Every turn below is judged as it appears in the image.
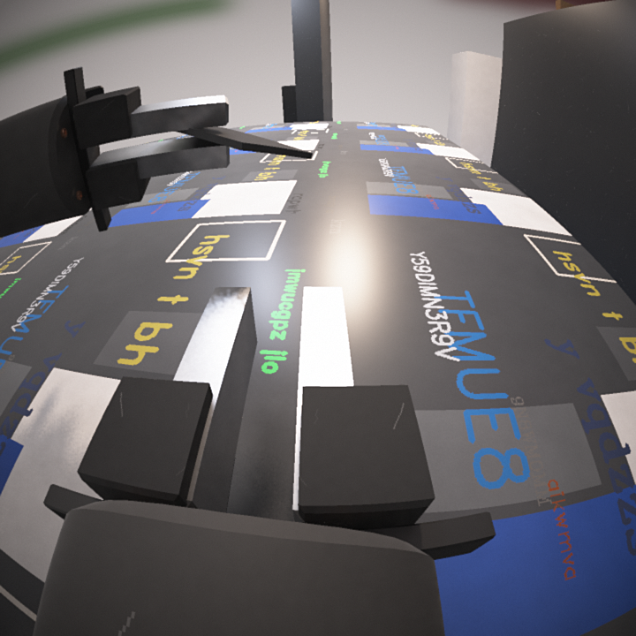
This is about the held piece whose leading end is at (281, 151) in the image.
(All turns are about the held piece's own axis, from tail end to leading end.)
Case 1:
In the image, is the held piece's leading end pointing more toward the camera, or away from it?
Toward
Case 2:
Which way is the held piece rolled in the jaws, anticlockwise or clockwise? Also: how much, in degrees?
17.7° clockwise
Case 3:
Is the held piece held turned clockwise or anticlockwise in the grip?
Clockwise
